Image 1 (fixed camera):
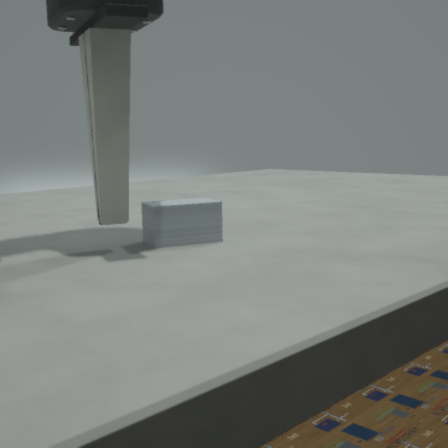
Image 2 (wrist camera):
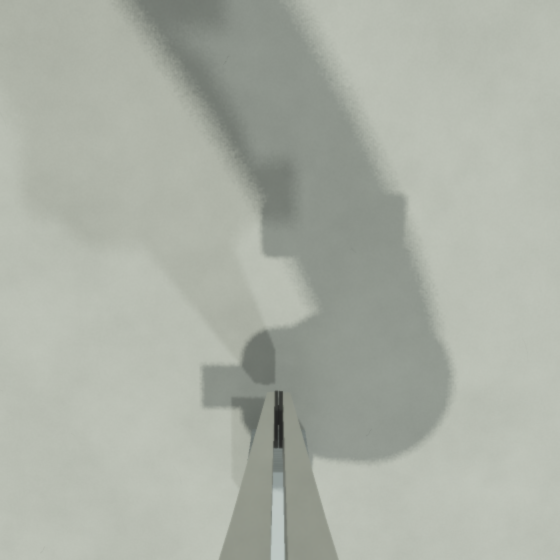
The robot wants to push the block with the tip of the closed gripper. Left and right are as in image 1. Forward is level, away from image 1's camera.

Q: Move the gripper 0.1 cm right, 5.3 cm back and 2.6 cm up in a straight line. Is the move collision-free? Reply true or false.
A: true
